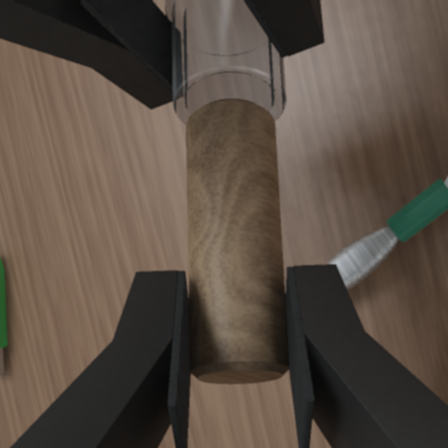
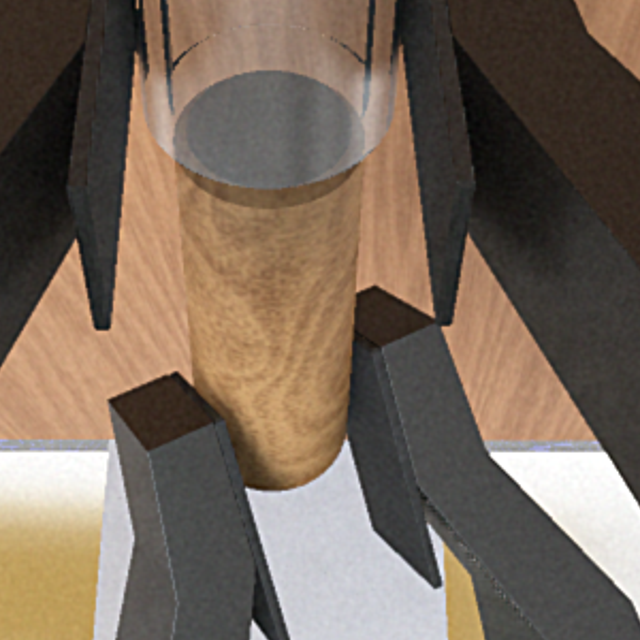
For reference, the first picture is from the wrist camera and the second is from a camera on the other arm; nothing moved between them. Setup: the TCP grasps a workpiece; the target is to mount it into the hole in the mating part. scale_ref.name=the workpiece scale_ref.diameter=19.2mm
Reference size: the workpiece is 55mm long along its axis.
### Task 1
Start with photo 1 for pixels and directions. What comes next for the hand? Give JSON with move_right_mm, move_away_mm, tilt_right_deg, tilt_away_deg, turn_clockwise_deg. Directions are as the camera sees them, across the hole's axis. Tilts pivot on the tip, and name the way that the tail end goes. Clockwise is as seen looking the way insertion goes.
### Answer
{"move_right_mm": 0.0, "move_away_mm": 0.0, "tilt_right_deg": 0, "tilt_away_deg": 0, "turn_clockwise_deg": 0}
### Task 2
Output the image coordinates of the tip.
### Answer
(230, 123)
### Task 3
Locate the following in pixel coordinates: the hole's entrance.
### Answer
(229, 106)
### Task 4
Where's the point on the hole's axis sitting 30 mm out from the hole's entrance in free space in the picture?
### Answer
(234, 235)
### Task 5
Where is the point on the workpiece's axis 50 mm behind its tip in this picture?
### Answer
(239, 350)
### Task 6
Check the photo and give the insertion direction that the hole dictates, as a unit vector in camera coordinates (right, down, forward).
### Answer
[-0.04, -0.97, 0.22]
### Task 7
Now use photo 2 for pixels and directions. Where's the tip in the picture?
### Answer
(268, 126)
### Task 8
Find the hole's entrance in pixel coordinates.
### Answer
(268, 97)
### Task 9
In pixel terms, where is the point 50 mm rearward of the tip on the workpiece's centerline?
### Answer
(271, 406)
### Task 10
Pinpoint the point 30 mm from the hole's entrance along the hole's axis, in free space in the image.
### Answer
(270, 288)
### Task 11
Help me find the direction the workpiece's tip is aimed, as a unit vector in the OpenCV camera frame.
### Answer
[-0.01, -0.73, -0.69]
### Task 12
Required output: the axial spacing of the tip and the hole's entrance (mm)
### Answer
4.0 mm
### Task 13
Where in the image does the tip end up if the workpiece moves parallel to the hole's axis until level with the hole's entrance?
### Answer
(268, 97)
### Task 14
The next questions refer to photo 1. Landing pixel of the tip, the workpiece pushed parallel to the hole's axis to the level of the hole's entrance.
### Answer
(229, 106)
